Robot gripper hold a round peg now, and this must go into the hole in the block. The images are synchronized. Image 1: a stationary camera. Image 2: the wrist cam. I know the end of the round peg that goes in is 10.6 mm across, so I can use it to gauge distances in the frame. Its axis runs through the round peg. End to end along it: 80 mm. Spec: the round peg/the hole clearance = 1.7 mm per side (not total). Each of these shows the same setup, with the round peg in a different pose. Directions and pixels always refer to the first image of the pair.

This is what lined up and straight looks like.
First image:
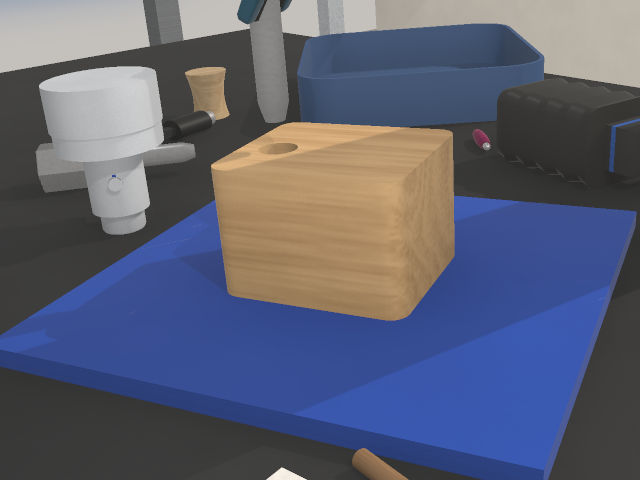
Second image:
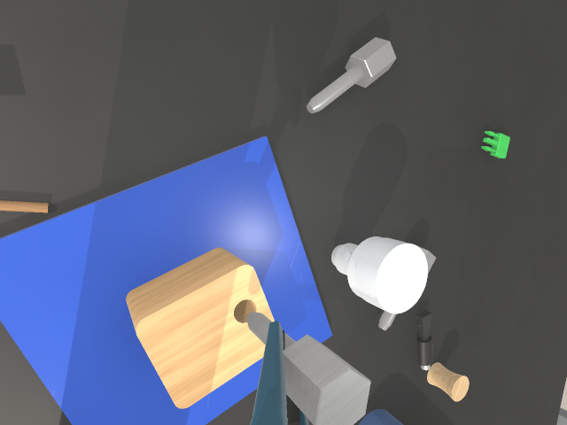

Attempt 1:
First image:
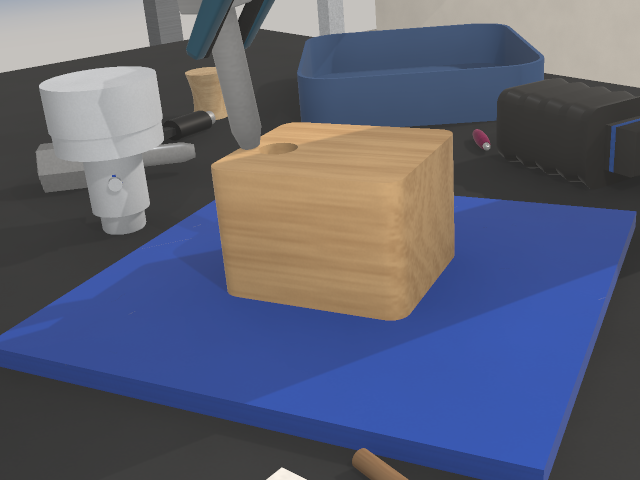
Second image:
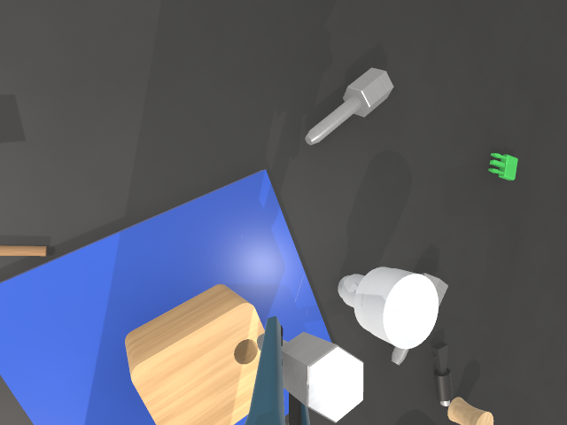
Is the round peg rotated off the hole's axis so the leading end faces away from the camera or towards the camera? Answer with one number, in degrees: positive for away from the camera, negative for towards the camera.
10

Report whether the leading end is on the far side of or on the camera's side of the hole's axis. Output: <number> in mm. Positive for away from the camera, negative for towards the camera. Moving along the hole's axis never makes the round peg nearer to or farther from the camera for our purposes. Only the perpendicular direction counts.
5

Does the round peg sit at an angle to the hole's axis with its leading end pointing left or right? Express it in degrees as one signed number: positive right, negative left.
6
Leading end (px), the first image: (250,145)
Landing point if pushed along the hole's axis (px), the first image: (250,147)
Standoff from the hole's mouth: 1 mm

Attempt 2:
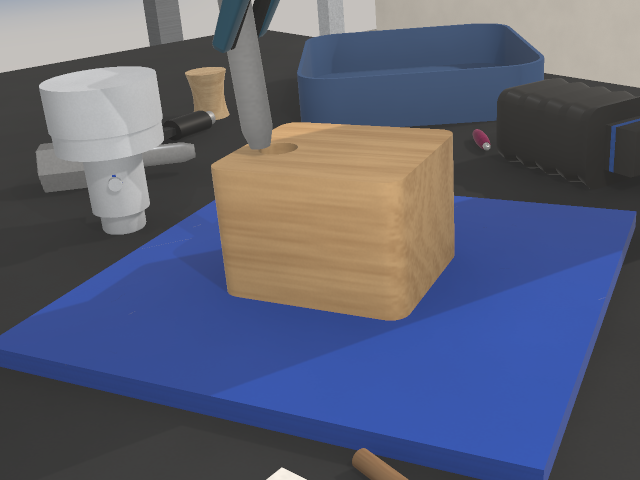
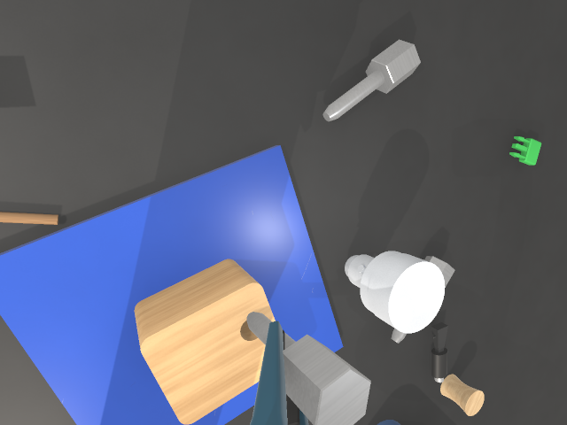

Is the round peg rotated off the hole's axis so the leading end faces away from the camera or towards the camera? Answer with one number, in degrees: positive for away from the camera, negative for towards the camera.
-1

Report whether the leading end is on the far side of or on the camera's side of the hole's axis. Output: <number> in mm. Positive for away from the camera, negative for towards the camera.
-6

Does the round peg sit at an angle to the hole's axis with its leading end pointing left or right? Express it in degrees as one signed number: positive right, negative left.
4
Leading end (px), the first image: (260,146)
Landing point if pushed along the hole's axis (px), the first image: (261,155)
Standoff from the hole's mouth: 3 mm
